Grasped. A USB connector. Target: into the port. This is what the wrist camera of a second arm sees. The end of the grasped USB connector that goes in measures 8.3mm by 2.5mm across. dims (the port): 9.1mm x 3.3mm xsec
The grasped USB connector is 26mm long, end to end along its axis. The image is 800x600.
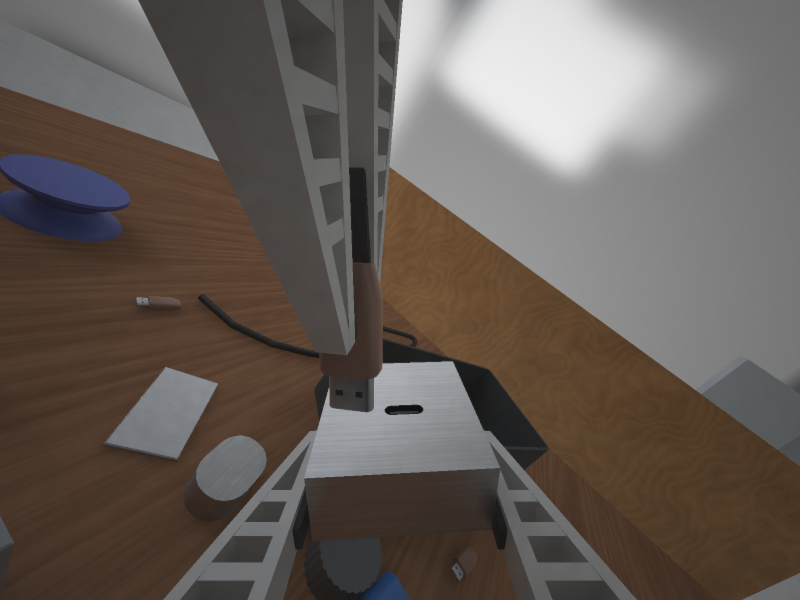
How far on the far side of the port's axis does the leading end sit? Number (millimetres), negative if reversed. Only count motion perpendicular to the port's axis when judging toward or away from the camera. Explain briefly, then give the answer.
Leading end at (351, 407), port at (404, 409)
Gap along the axis ≈ 10.4 mm
Pushed straight in, it lands at (354, 452)
Its miss has a component of 39.9 px closer to the camera
Scale that way ≈ 3.4 px/mm
Offset = 39.9 / 3.4 = 11.7 mm
Answer: -11.7
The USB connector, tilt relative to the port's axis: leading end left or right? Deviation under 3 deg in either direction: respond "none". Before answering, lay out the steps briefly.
Leading end at (351, 407)
10 mm back along its center line: (351, 355)
If it were straight, that would be at (348, 359)
The difference has a component of 1.8 px right
At about 5.79 px/mm, that's 1.8 / 5.79 = 0.3 mm
Its rear end leans asin(0.3 / 10) = 2° that way, so its leading end points left
Answer: none
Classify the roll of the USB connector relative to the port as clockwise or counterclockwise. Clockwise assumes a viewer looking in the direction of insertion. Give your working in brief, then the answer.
Across its leading end, its midline runs from (330, 405) to (373, 410)
Matched to the port, that would run from (328, 408) to (374, 407)
So it's rolled about 14° clockwise
Answer: Clockwise
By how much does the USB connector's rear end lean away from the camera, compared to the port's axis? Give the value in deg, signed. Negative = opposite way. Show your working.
If it were straight, the USB connector would be seen about 52° from end-on
It's seen about 61° from end-on
Its rear end leans 61 - 52 = 9° farther from the camera, so its leading end points closer to the camera
Answer: +9
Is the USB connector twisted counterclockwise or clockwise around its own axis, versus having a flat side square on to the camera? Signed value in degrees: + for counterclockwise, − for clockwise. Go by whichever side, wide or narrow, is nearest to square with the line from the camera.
-20
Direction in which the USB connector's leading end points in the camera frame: [-0.02, 0.99, 0.16]
